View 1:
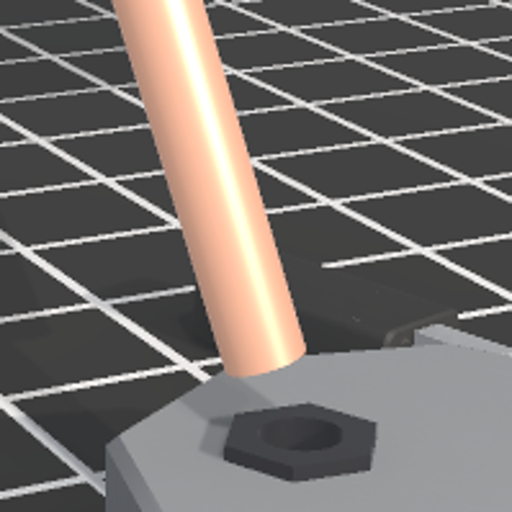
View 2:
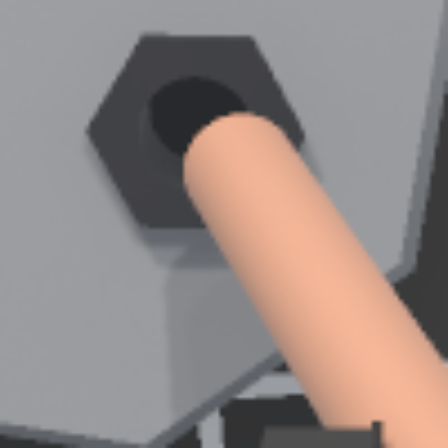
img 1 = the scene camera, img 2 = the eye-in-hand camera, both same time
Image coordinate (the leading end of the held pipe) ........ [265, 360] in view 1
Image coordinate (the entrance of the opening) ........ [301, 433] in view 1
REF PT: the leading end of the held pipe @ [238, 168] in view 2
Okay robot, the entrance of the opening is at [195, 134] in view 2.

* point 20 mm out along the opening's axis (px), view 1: [305, 259]
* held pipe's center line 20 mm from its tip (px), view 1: [213, 186]
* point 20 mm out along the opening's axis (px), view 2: [185, 169]
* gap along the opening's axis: 8.5 mm
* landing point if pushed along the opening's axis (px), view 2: [241, 153]
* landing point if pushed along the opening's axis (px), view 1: [264, 433]

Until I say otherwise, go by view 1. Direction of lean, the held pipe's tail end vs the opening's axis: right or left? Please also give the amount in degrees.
17° left

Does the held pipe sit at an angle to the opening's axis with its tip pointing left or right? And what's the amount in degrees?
17° right

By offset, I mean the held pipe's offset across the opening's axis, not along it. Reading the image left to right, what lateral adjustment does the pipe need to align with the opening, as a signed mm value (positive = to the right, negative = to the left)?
+4.1 mm

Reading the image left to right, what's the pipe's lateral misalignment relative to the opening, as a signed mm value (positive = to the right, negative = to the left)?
-4.1 mm

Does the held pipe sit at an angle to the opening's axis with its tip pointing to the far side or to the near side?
near side

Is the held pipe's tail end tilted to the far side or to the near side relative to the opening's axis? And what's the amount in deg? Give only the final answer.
4° to the far side

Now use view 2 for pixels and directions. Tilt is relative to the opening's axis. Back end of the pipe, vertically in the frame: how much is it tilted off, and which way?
11°, down

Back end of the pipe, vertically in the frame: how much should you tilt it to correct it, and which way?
11°, up

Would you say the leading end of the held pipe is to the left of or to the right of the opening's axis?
right

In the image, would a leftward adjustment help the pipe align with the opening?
Yes
